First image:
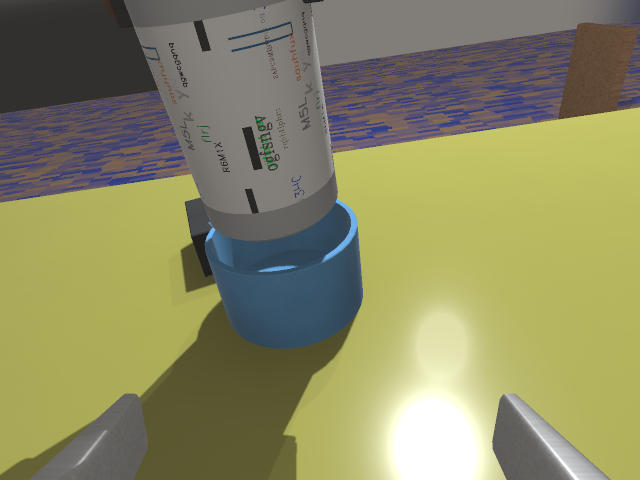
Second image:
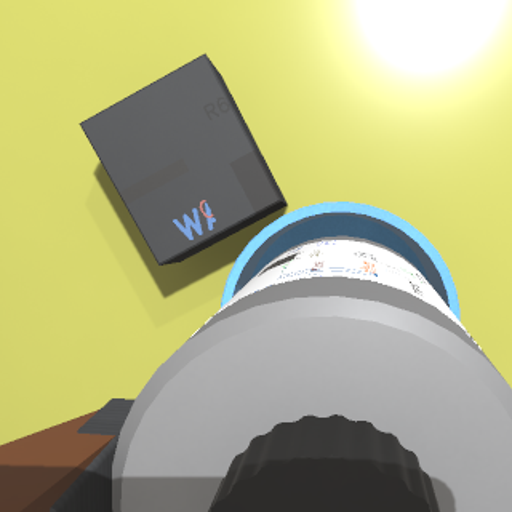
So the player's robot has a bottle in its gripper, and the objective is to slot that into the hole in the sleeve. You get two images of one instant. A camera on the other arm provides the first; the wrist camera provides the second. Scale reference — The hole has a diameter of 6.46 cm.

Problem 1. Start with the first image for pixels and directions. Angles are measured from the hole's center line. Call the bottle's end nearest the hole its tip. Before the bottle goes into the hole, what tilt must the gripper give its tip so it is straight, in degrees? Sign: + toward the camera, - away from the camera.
+4°
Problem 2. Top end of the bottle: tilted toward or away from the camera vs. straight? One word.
toward
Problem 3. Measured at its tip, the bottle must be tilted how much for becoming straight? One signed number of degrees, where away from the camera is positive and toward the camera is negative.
-4°
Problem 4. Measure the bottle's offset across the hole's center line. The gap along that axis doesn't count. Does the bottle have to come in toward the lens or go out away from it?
out
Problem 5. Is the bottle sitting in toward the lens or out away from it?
in
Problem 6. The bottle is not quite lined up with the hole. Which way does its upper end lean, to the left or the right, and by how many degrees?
To the left, 2°
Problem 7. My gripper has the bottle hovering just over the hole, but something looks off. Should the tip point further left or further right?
Further left.
